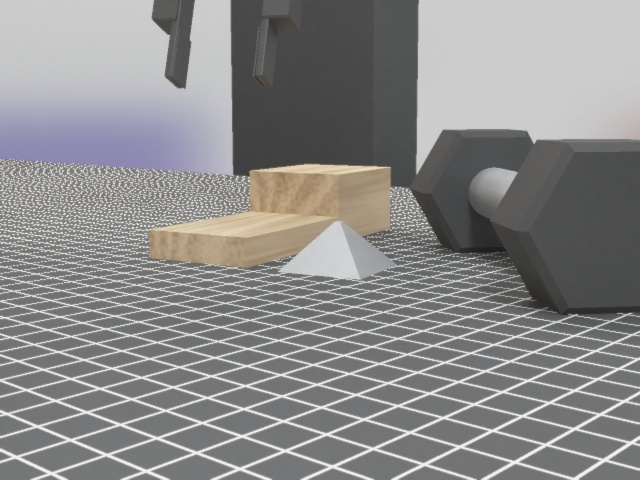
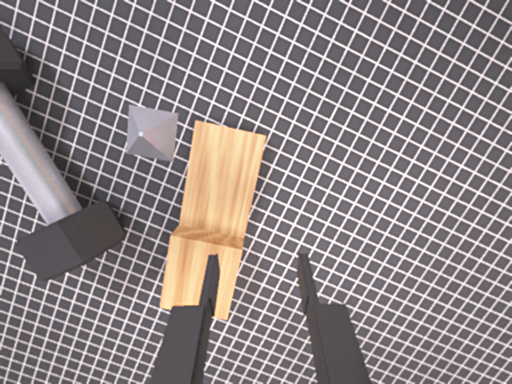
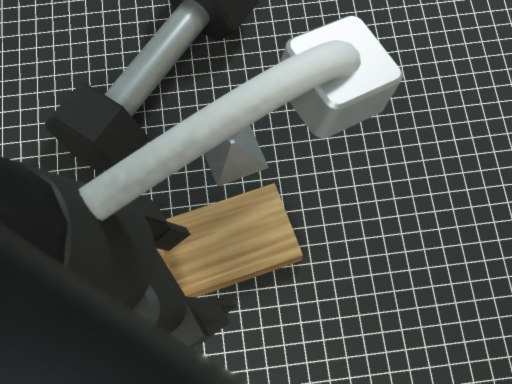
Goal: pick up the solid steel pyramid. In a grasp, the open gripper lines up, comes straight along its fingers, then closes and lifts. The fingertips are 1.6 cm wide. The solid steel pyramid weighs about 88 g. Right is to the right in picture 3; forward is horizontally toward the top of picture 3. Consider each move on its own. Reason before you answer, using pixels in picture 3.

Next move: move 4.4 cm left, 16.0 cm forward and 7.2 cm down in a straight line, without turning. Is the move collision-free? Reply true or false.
Path of the gripper's tip: (200, 274) to (153, 86)
Height above the table: 8.2 cm to 1.0 cm
After 10.5 cm, a finger hits the dumbbell at (139, 129).
Answer: false

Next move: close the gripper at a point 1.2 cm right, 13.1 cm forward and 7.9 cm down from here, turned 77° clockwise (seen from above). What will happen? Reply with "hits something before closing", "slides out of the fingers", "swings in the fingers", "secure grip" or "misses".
Open fingertips: (208, 145) and (251, 106)
Their height above the table: 0.4 cm
Way in: a finger hits the solid steel pyramid at (214, 149).
Answer: hits something before closing
